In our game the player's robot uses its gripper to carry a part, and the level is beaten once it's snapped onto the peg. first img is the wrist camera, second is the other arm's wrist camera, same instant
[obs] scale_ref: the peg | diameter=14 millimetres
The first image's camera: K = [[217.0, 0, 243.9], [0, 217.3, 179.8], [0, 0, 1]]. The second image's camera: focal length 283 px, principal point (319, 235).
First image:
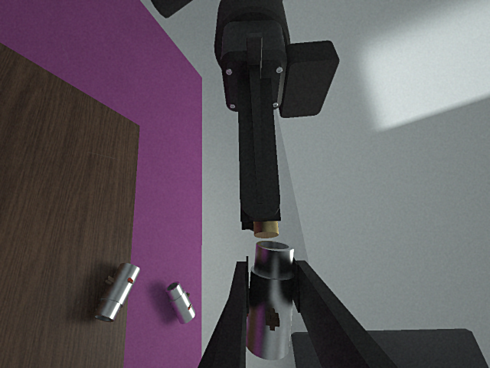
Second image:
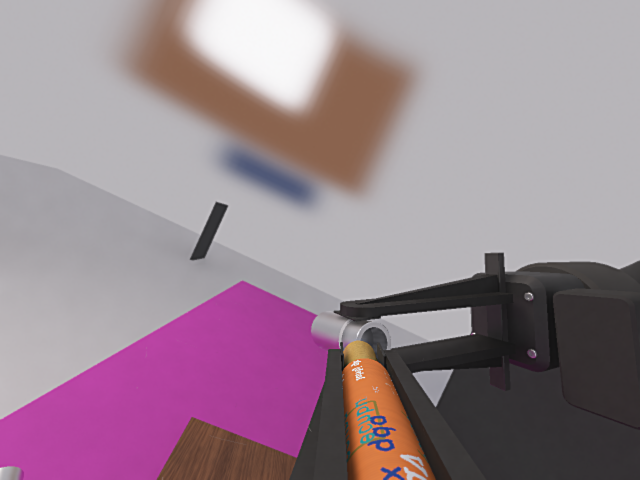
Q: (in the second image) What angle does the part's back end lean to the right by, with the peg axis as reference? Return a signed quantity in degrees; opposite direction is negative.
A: -27
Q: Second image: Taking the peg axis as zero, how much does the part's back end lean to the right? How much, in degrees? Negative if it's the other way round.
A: -27
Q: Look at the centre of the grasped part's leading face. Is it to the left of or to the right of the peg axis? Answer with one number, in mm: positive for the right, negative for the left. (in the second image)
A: 8.2
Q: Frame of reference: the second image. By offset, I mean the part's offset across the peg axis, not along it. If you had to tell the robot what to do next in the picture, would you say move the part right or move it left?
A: I'd say move it left.
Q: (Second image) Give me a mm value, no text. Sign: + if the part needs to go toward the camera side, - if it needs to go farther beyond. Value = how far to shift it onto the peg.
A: -1.1
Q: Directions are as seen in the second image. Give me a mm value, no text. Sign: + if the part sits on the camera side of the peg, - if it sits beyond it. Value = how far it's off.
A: 1.1
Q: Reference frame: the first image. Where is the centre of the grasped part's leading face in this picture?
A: (274, 245)
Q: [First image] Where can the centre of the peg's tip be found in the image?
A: (266, 235)
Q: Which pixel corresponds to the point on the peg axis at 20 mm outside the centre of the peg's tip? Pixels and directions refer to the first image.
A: (268, 273)
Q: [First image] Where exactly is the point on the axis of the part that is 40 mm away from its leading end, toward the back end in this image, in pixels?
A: (268, 323)
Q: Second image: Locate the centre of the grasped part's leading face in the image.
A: (374, 343)
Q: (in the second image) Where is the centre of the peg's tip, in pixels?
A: (358, 357)
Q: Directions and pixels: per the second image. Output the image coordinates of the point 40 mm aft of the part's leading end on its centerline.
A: (335, 332)
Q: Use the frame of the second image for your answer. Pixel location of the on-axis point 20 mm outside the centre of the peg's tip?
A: (355, 342)
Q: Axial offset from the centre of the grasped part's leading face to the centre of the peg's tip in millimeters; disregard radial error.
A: 7.3 mm
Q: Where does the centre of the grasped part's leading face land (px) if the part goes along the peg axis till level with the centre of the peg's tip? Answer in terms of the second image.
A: (376, 349)
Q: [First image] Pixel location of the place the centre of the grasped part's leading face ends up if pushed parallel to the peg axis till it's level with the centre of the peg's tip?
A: (273, 231)
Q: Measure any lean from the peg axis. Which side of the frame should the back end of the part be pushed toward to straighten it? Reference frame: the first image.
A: Right
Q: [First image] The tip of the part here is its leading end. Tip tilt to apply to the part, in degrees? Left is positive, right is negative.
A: +8°
